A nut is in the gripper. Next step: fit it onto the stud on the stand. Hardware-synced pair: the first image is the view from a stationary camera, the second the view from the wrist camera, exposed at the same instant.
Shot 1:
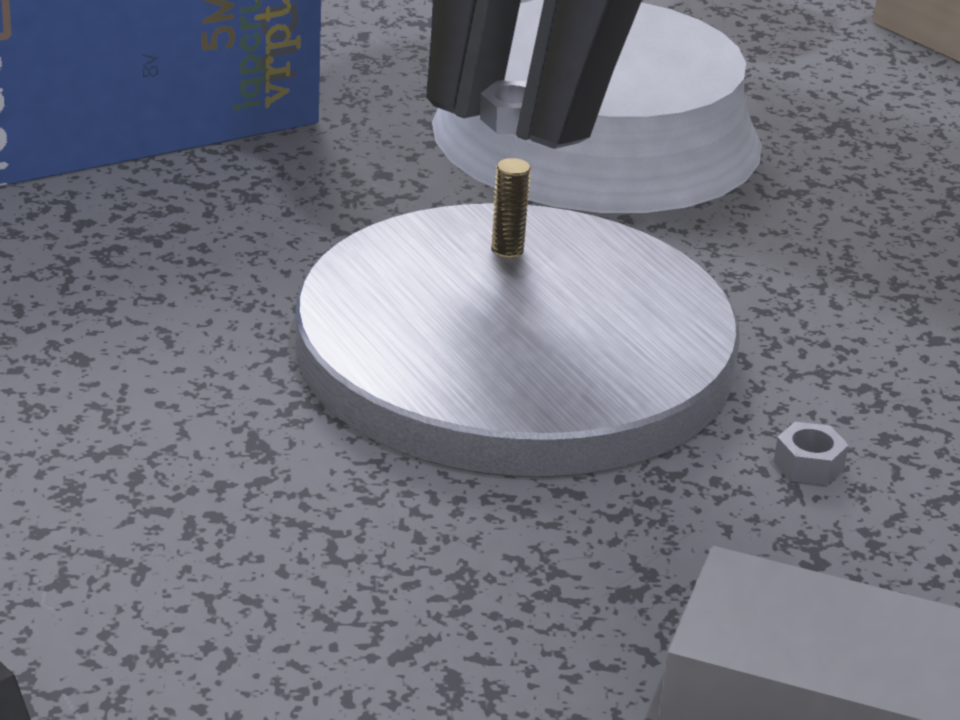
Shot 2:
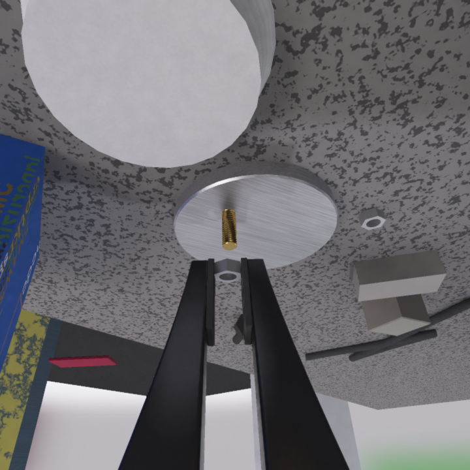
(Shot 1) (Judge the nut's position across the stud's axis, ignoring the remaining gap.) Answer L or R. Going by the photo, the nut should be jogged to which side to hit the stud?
R
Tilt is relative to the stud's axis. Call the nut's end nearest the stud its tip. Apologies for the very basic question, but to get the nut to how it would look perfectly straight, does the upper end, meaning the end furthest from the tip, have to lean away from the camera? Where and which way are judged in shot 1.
Yes
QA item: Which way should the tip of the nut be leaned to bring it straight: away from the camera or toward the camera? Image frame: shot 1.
The tip should be leaned 2° toward the camera.
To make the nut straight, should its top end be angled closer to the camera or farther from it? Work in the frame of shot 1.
It should be angled farther from the camera.
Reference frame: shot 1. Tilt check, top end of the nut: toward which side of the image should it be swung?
Right
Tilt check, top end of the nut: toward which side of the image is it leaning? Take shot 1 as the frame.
Left
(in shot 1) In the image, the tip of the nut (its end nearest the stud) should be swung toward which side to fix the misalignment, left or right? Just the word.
left
